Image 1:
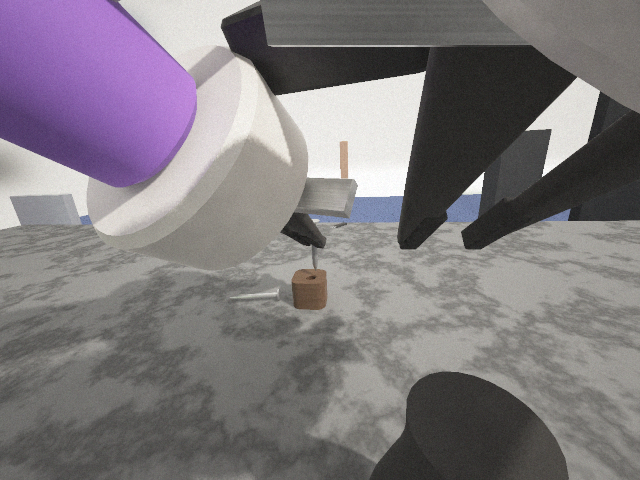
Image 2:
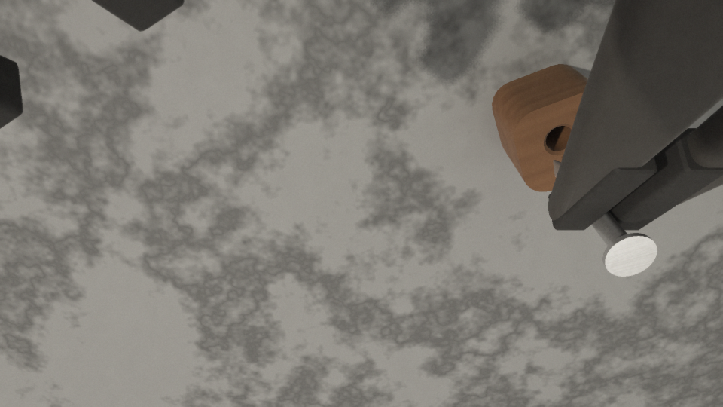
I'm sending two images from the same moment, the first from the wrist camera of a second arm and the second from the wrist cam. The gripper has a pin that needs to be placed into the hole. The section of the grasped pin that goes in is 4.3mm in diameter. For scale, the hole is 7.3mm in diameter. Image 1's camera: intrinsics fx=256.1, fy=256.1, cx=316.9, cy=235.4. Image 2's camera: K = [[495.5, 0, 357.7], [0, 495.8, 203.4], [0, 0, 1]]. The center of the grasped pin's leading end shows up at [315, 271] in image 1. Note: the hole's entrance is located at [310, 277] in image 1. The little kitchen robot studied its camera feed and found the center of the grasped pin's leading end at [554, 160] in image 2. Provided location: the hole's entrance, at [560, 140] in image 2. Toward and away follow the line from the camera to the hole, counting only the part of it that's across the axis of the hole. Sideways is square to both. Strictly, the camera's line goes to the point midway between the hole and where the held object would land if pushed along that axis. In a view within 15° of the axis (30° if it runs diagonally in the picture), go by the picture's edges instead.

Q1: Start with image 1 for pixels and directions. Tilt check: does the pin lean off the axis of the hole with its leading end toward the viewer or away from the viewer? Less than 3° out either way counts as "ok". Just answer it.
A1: ok
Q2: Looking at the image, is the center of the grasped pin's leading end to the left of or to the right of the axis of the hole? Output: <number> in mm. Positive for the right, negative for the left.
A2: +4.1
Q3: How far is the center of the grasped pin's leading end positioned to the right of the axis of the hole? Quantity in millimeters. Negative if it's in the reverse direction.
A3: +4.1
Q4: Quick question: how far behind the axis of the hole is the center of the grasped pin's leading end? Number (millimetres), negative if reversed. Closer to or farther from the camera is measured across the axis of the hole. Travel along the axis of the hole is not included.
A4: +2.1
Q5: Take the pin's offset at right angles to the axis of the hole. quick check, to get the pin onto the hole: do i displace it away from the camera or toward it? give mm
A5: toward the camera, 2.1 mm
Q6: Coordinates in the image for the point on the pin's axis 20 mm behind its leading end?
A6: [314, 247]
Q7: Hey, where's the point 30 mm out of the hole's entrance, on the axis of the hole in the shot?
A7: [308, 240]
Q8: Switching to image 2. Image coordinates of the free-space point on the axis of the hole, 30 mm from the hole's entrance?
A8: [615, 200]
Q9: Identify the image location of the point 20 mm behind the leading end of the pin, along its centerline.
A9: [586, 200]
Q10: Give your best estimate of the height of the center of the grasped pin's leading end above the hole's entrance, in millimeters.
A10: 3.9
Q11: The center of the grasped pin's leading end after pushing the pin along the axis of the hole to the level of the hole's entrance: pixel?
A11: [548, 153]
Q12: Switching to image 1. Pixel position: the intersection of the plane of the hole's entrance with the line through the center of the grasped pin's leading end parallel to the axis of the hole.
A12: [315, 275]
